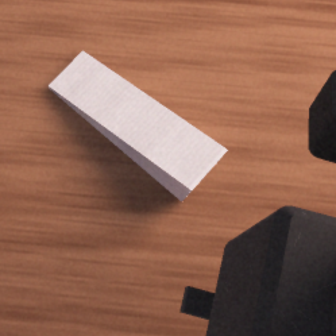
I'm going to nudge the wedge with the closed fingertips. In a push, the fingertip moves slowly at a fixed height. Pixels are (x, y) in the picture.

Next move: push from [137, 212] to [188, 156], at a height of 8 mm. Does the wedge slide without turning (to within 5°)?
No.
